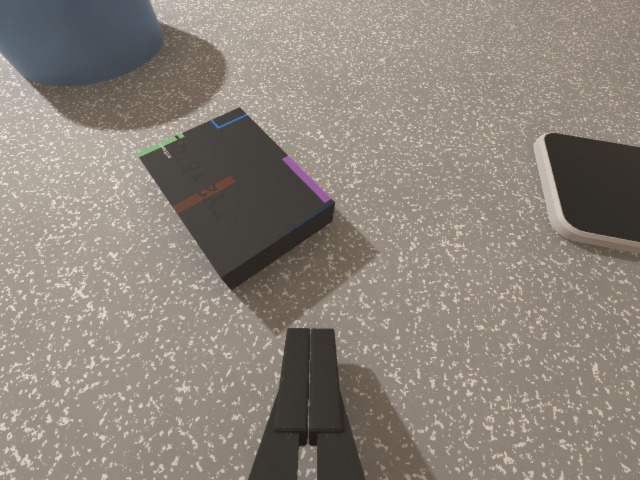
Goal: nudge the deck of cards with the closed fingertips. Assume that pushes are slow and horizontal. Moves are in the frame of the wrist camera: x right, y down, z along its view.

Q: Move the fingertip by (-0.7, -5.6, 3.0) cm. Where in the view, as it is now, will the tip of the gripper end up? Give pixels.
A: (298, 203)

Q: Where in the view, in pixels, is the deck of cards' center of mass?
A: (236, 188)

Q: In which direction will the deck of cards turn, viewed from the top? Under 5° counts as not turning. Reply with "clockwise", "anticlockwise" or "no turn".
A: anticlockwise

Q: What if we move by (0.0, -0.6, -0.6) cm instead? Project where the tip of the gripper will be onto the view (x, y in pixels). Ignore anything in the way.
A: (310, 324)
